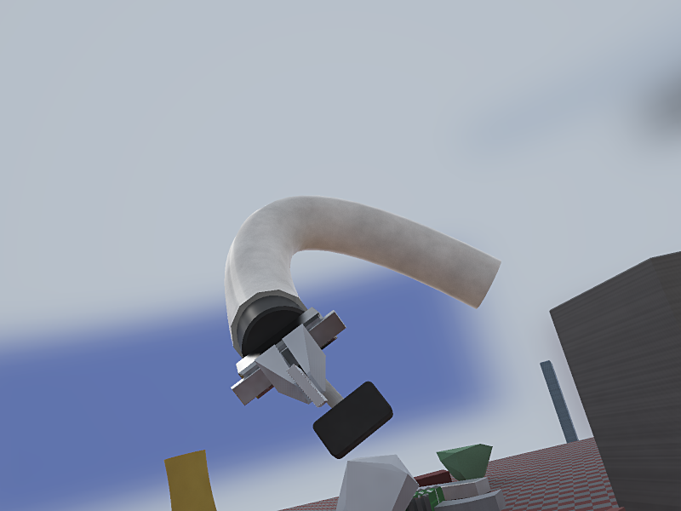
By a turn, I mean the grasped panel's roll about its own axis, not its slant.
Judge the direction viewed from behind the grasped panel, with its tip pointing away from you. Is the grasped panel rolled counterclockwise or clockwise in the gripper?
Clockwise

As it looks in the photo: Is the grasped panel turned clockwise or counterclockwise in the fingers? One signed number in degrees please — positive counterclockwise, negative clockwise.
4
